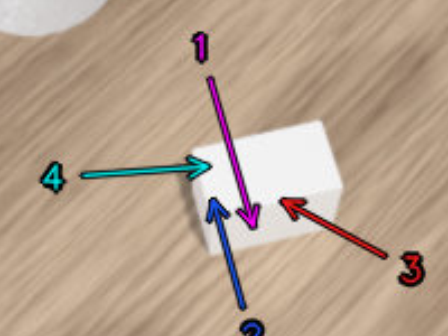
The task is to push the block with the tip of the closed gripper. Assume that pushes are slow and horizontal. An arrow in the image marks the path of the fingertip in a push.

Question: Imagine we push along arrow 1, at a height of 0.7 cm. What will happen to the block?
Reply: It slides, and turns counterclockwise by about 50° (seen from above).
